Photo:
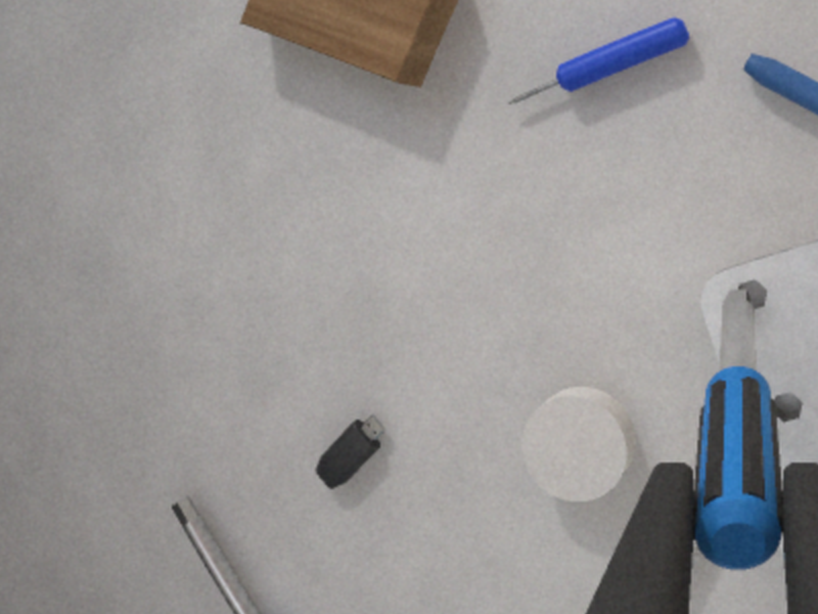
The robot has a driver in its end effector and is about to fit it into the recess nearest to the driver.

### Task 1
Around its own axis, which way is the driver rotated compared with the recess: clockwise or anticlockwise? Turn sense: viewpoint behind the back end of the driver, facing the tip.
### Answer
clockwise
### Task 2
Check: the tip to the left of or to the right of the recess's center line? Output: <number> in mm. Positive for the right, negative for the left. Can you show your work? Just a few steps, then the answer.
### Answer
Tip at [738, 301], recess at [751, 295]
Gap along the axis ≈ 3.2 mm
Pushed straight in, it lands at [739, 300]
Its miss has a component of 12.5 px to the left
Scale that way ≈ 3.19 px/mm
Offset = 12.5 / 3.19 = 3.9 mm
Answer: -3.9
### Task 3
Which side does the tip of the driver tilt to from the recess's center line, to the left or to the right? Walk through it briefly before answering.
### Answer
Tip at [738, 301]
50 mm back along its center line: [738, 368]
If it were straight, that would be at [719, 326]
The difference has a component of 18.4 px to the right
At about 3.87 px/mm, that's 18.4 / 3.87 = 4.8 mm
Its back end leans asin(4.8 / 50) = 6° that way, so its tip points to the left
Answer: left
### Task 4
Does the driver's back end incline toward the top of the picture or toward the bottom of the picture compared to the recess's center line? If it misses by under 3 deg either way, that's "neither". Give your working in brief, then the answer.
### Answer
Tip at [738, 301]
50 mm back along its center line: [738, 368]
If it were straight, that would be at [719, 326]
The difference has a component of 43.1 px toward the bottom of the picture
At about 3.83 px/mm, that's 43.1 / 3.83 = 11.3 mm
Its back end leans asin(11.3 / 50) = 13° that way, so its tip points toward the top of the picture
Answer: down
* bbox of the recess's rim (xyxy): [736, 279, 767, 310]
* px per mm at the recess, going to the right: 3.2
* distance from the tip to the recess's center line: 4.3 mm
